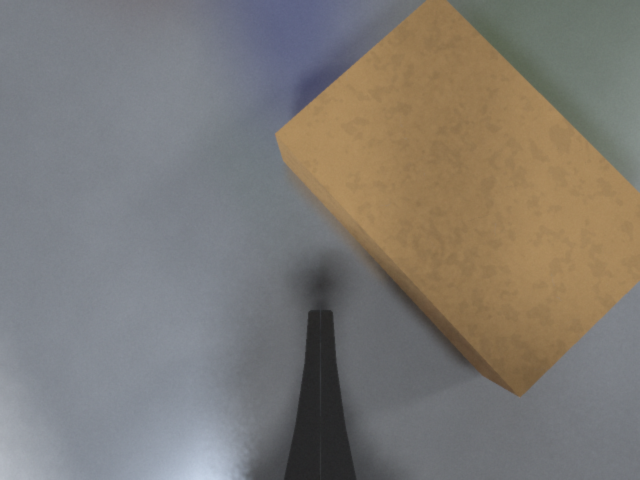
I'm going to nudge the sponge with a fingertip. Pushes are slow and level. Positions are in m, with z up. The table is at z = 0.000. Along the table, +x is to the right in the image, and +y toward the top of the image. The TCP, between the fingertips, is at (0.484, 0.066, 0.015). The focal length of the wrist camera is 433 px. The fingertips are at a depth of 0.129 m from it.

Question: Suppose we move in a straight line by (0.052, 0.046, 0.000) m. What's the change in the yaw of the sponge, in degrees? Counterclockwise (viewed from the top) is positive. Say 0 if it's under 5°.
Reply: 0
